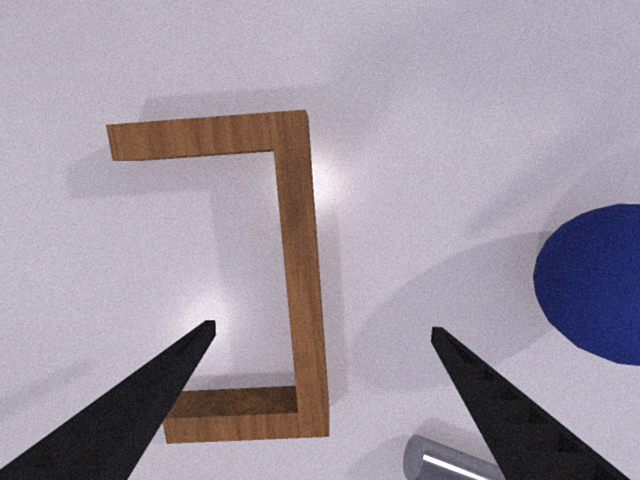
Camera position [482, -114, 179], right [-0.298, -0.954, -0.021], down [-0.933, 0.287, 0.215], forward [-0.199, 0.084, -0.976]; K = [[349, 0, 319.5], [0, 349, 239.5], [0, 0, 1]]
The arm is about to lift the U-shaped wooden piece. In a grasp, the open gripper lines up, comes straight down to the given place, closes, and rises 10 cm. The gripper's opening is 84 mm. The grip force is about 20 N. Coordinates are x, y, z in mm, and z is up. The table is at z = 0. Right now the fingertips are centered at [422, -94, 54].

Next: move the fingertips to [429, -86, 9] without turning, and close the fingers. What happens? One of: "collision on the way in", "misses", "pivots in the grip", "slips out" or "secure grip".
secure grip

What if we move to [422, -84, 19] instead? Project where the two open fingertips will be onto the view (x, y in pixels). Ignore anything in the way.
[219, 300] and [391, 305]

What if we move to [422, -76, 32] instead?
[195, 315] and [379, 321]
